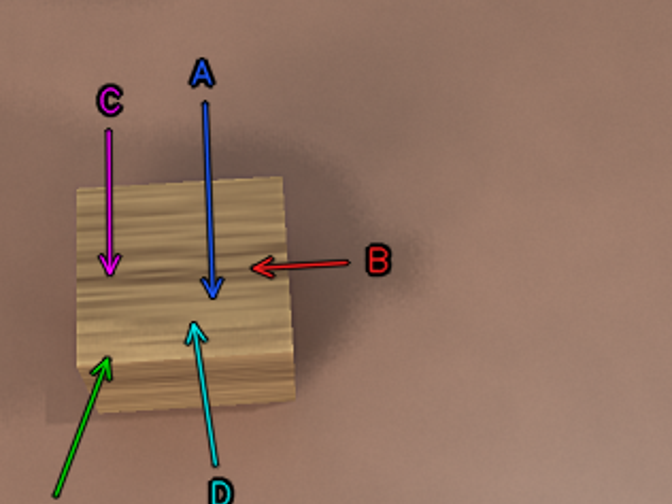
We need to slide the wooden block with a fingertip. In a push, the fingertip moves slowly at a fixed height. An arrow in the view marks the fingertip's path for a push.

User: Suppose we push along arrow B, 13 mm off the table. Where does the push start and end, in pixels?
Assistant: From (346, 262) to (254, 268)

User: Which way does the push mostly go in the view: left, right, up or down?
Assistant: left

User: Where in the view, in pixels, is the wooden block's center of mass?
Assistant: (188, 297)

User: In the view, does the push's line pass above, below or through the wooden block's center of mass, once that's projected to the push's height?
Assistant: Above it

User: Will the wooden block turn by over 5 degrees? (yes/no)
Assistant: yes
